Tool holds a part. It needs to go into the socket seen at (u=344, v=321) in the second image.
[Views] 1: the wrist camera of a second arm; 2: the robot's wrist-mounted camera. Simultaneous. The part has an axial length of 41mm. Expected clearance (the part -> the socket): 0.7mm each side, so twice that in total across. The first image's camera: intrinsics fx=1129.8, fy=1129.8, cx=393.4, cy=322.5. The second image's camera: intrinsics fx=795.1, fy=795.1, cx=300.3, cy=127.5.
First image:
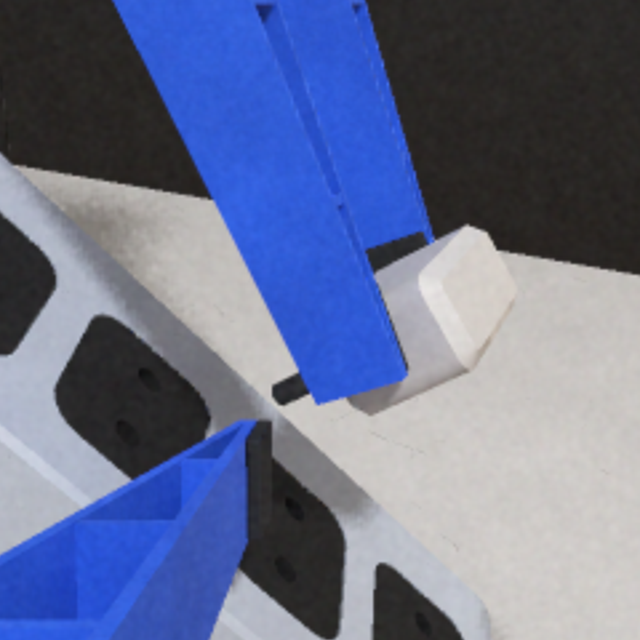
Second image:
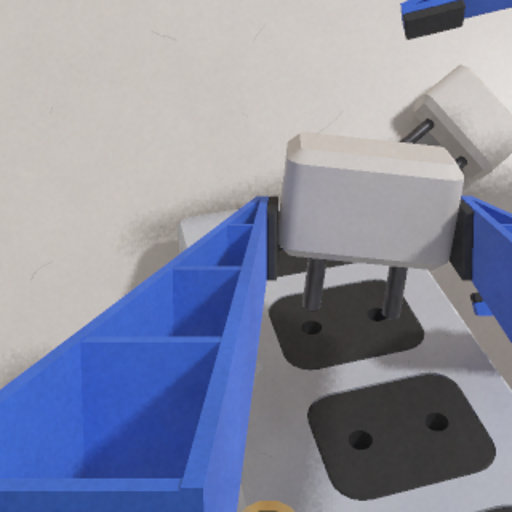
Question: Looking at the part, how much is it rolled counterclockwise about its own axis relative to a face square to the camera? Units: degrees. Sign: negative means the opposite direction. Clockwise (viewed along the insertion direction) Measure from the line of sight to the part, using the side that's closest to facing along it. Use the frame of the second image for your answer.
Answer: 8

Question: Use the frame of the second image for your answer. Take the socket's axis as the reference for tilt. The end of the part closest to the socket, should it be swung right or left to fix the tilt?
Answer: It should be swung right.

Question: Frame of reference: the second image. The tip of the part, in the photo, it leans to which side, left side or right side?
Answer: left

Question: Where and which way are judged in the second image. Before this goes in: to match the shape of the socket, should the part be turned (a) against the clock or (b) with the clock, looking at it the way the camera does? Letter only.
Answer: a

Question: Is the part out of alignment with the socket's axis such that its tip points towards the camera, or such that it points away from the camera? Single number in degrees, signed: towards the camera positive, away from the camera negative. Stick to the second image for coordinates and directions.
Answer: 11

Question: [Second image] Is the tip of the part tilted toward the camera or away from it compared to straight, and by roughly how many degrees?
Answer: Toward the camera, 11°

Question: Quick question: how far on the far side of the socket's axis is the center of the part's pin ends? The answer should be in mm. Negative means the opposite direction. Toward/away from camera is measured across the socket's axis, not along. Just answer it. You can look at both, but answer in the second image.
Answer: -24

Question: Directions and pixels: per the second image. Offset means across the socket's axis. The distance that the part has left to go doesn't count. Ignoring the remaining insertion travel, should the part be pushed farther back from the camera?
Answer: Yes.
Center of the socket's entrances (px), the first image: (290, 538)
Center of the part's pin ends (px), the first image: (296, 376)
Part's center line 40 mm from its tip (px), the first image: (477, 289)
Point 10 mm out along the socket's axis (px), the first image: (327, 510)
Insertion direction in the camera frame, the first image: [-0.75, 0.59, 0.31]
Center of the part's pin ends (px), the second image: (350, 311)
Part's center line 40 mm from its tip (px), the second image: (374, 152)
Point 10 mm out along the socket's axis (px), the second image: (345, 292)
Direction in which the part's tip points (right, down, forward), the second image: [-0.12, 0.95, 0.28]
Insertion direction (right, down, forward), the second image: [0.02, 0.89, 0.45]
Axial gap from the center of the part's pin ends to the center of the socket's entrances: 23 mm
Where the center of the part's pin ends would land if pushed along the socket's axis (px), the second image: (349, 385)
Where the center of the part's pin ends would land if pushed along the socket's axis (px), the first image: (210, 445)
